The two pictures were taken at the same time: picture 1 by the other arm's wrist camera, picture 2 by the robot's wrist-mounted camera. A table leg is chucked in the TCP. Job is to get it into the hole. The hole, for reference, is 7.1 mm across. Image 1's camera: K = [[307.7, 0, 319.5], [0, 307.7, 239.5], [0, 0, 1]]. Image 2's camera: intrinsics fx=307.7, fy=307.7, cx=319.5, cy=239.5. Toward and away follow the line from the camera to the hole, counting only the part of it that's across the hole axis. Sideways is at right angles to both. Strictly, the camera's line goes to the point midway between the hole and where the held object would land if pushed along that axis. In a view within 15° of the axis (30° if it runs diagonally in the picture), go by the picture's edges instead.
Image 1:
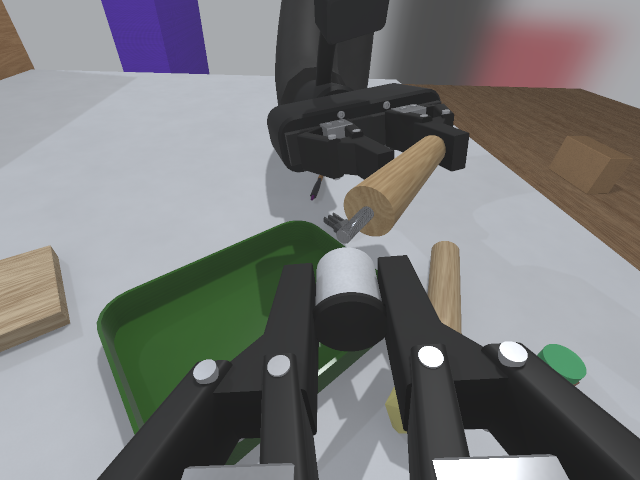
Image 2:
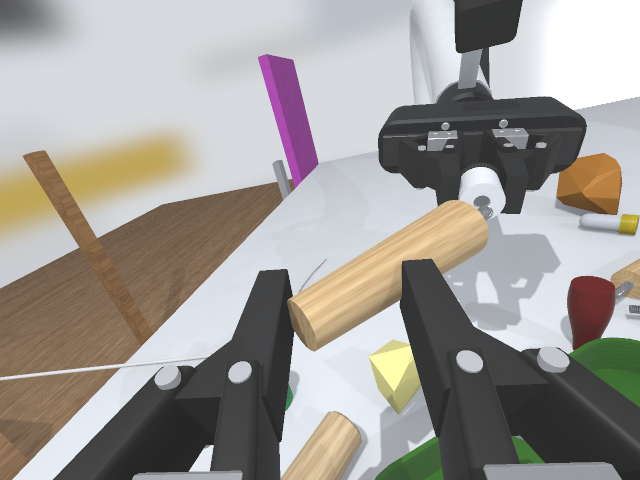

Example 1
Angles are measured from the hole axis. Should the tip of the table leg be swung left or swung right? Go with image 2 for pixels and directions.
It should be swung left.
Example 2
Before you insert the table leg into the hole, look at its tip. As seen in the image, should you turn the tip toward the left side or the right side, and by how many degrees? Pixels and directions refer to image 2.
The left side, 32 degrees
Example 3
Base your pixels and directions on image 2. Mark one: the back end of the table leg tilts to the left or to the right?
left
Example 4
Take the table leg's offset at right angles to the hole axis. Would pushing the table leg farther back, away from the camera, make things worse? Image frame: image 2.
No
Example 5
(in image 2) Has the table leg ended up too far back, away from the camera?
No
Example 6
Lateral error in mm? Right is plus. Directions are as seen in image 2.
1.1 mm
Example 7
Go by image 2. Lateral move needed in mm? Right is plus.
-1.1 mm
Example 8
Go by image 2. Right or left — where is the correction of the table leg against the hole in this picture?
Left
